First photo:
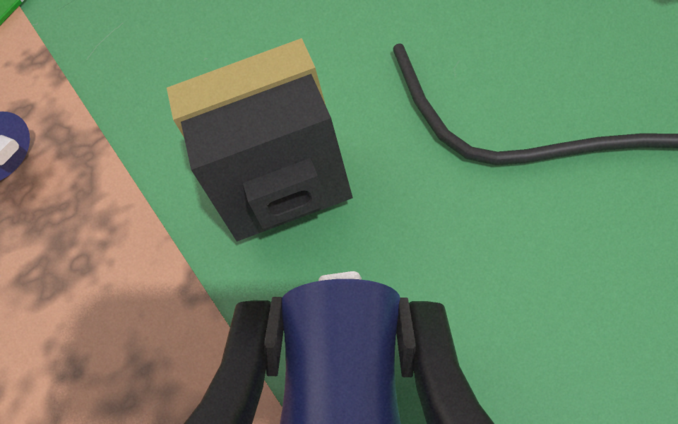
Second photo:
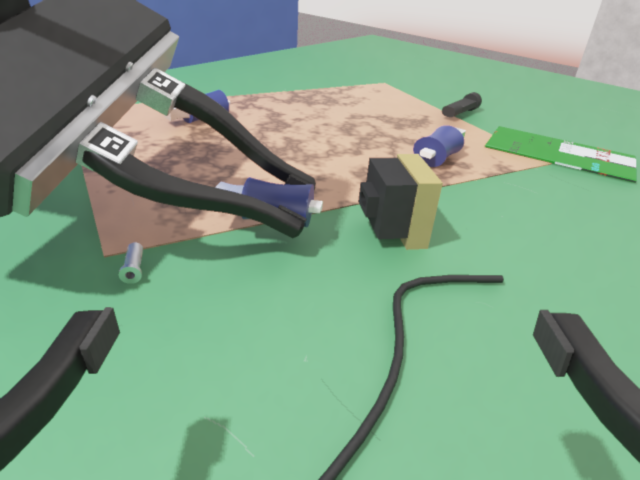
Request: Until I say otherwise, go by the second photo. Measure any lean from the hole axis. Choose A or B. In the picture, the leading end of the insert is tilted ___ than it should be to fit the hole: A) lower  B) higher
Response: A
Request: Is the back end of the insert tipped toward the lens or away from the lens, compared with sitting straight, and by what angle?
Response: Away from the lens, 16°
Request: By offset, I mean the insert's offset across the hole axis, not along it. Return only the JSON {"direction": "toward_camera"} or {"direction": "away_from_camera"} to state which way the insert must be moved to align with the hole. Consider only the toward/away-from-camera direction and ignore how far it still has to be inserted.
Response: {"direction": "away_from_camera"}
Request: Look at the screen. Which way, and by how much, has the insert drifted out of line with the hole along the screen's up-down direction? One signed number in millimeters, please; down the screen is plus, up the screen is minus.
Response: +3.4 mm
